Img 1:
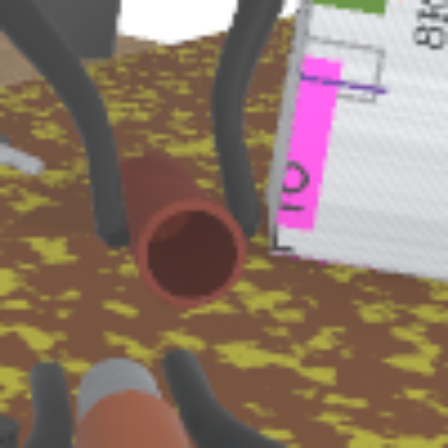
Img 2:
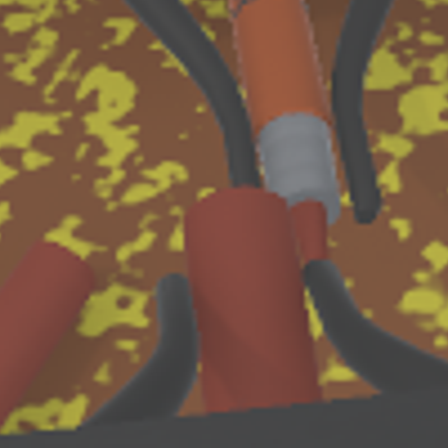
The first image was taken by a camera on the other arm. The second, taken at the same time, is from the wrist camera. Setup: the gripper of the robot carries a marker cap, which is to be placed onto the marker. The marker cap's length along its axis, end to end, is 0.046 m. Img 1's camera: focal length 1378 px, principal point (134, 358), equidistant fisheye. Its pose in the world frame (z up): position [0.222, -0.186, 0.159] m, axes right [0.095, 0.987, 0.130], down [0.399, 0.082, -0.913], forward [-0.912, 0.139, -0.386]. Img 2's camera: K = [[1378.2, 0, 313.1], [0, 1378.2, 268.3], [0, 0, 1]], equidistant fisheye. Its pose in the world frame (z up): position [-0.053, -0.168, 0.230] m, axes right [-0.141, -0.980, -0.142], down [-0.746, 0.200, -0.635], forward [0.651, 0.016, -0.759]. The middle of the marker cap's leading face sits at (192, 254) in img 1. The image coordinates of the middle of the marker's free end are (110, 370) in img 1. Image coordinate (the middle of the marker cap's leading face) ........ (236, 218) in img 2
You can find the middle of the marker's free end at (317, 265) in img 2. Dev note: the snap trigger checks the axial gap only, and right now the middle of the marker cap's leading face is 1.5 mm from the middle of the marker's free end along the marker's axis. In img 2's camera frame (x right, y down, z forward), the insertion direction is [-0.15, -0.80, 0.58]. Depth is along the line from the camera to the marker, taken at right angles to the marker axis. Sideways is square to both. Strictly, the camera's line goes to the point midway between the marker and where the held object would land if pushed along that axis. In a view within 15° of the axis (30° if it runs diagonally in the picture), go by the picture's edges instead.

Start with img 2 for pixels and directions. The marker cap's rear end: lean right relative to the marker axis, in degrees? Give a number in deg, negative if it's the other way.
-1

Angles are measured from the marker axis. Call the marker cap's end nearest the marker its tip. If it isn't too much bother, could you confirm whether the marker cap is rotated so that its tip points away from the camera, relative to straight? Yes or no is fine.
No

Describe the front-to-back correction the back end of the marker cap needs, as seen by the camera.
Leaning toward the camera

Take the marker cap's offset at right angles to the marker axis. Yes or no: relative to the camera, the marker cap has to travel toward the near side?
No
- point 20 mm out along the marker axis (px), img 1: (97, 323)
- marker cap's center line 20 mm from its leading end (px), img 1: (171, 226)
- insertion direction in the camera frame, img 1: [0.11, 0.32, -0.94]
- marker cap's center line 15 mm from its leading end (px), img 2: (251, 321)
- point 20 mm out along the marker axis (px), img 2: (342, 392)
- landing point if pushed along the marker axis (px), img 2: (235, 208)
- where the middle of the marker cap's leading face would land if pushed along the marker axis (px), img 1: (194, 257)

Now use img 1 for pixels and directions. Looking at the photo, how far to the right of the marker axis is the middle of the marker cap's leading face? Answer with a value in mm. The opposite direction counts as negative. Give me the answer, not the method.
15
